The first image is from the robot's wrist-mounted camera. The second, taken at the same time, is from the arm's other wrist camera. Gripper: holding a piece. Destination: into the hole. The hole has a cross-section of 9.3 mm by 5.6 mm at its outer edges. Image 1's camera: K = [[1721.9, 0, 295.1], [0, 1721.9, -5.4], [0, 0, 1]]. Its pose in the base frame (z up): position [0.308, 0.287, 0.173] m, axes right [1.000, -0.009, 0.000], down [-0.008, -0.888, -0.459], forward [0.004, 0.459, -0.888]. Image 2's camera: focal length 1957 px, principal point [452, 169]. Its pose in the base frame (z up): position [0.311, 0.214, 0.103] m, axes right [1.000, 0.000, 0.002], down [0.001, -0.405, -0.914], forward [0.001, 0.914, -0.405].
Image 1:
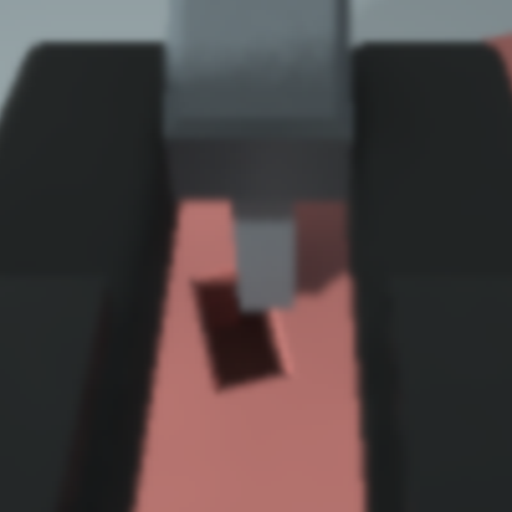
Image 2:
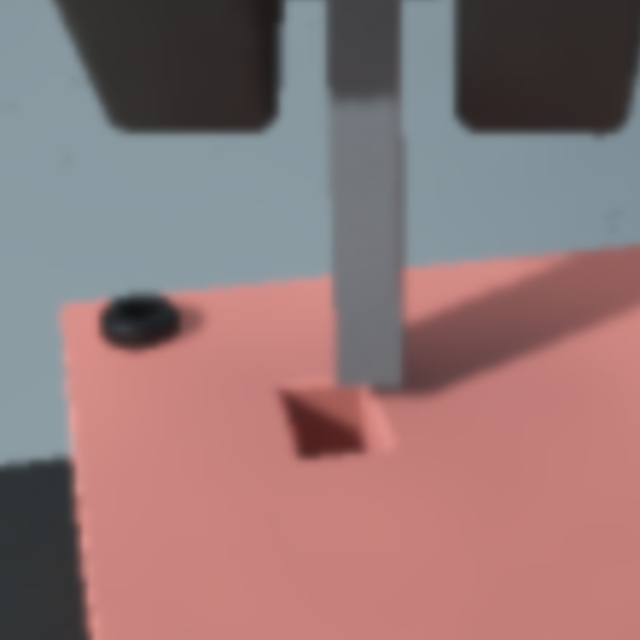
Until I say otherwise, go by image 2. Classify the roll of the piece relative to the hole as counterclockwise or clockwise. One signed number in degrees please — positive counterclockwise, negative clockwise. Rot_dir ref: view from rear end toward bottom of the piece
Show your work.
Across its bottom, its midline runs from [338, 357] to [402, 358]
Matched to the hole, that would run from [339, 361] to [402, 354]
So it's rolled about 14° clockwise
=> -14
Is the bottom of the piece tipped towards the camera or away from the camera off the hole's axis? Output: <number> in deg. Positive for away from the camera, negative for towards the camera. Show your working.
If it were straight, the piece would be seen about 61° from end-on
It's seen about 61° from end-on
Its rear end leans 61 - 61 = 0°
=> 0
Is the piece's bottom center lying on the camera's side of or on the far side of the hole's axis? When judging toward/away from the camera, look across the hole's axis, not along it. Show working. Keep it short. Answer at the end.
Image 2: bottom at [370, 358], hole at [333, 414]
Image 1: bottom at [268, 260], hole at [239, 324]
Let g be the gap along the axis, d the offset away from image 2's camera, and s the offset to the right in image 2
s ≈ 2.6 mm
In image 2 it looks 3.8 mm out along the axis: 0.86 g + 0.51 d - 0.01 s = 3.8
In image 1 it looks 4.9 mm out along the axis: 0.29 g + 0.96 d - 0.04 s = 4.9
Solving: g = 1.7 mm, d = 4.7 mm
=> Far side
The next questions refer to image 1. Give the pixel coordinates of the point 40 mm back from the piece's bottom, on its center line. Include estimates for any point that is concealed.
[258, 53]
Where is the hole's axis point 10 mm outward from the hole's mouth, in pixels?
[236, 287]
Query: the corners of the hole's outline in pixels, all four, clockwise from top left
[194, 279], [260, 264], [286, 371], [219, 387]
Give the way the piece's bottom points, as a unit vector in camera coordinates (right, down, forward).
[0.00, 0.46, 0.89]
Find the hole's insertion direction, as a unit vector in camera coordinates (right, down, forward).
[0.00, 0.46, 0.89]
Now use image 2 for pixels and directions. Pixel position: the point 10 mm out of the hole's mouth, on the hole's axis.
[330, 282]
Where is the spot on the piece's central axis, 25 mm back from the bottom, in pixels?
[364, 17]
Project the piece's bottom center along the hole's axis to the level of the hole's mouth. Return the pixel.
[371, 378]
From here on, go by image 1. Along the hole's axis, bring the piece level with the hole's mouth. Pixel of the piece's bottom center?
[268, 266]
